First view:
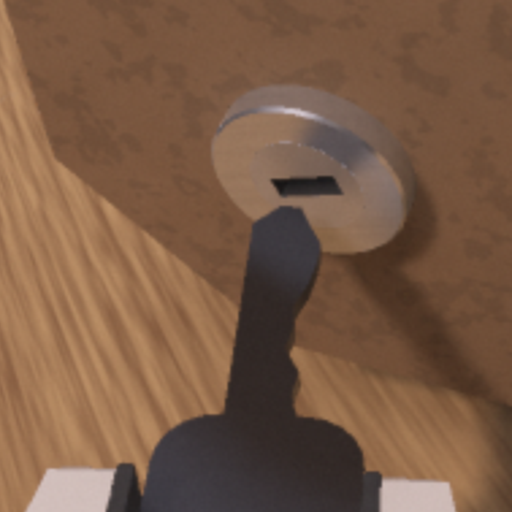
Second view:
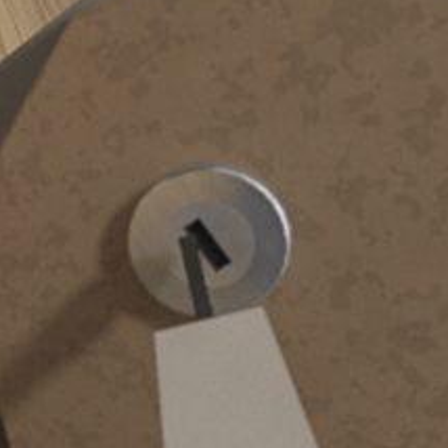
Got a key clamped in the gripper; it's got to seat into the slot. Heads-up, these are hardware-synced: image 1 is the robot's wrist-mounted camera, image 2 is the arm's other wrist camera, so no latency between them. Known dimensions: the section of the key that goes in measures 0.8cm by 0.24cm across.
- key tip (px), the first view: [290, 214]
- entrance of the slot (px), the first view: [306, 186]
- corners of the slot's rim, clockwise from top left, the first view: [269, 178], [333, 175], [344, 194], [281, 197]
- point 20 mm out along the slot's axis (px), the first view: [240, 321]
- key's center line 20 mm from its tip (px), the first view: [274, 341]
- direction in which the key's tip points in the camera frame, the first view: [0.03, -0.70, 0.71]
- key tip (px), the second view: [189, 246]
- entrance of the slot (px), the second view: [207, 244]
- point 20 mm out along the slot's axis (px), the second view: [197, 290]
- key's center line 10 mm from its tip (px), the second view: [198, 284]
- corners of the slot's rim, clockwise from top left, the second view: [182, 227], [198, 216], [232, 262], [215, 272]
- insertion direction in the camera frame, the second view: [0.28, -0.33, 0.90]
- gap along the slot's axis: 2.7 mm
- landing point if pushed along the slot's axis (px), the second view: [190, 241]
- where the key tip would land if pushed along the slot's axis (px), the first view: [299, 197]
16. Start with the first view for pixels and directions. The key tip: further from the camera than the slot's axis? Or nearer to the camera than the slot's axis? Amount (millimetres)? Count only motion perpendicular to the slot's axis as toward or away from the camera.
2.6 mm further
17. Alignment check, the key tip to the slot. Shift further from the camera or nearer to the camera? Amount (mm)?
2.6 mm nearer
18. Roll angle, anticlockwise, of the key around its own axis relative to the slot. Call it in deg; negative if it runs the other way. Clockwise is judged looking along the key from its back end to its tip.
-23
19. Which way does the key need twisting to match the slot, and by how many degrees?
Counterclockwise, 23°
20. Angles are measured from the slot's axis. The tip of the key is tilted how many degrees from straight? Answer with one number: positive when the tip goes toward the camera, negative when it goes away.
-14°
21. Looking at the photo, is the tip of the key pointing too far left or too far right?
It's pointing too far left.
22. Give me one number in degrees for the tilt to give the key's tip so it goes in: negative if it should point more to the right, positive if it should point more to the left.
-13°
